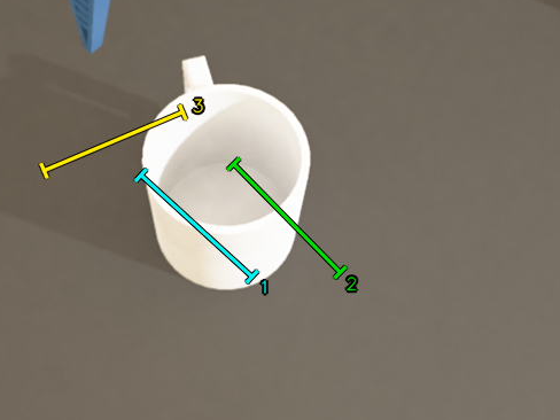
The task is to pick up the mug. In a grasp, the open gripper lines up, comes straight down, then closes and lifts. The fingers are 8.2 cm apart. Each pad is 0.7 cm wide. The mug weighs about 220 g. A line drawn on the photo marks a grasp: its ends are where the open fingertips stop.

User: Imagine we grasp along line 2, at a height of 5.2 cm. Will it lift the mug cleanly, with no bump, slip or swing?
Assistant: Yes
